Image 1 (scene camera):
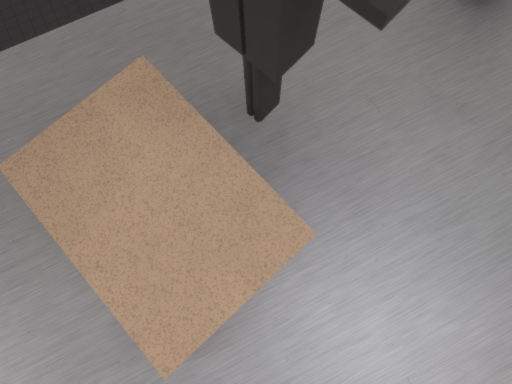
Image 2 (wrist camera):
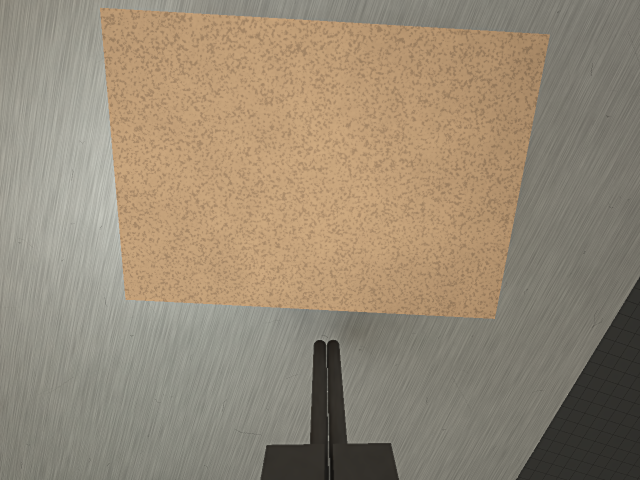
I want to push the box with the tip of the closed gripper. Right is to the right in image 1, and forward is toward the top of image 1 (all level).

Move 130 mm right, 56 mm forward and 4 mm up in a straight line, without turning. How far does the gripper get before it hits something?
All the way
